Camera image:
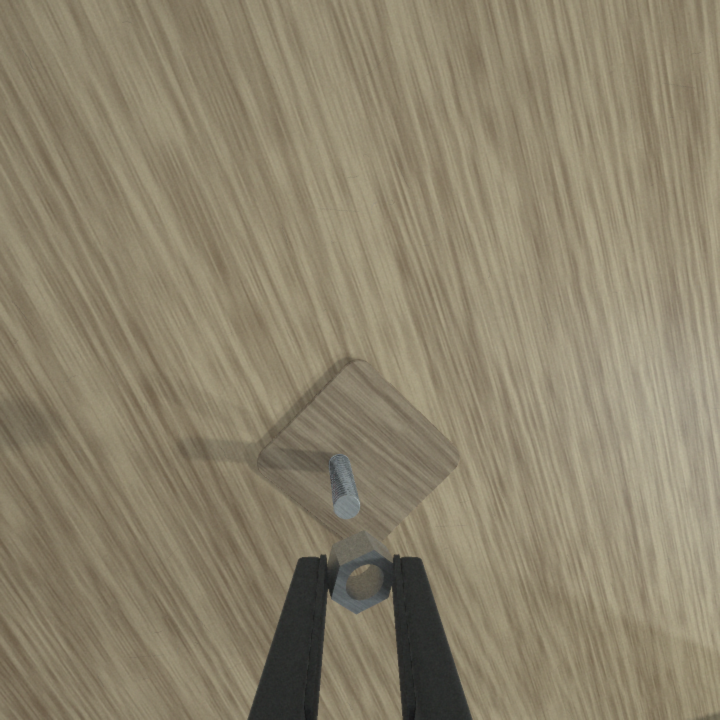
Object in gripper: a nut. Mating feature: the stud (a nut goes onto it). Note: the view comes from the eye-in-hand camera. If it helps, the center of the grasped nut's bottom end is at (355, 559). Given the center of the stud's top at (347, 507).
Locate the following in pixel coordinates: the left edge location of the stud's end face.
(334, 510)
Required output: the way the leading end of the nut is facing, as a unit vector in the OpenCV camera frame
[-0.30, -0.18, 0.94]
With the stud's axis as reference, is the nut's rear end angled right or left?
right
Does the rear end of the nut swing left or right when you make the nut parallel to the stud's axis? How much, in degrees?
left, 9 degrees
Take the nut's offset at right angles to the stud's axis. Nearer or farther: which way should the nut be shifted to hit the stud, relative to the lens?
Farther
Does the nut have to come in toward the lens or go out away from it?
out
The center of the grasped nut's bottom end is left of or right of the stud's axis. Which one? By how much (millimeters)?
left, 0.3 mm
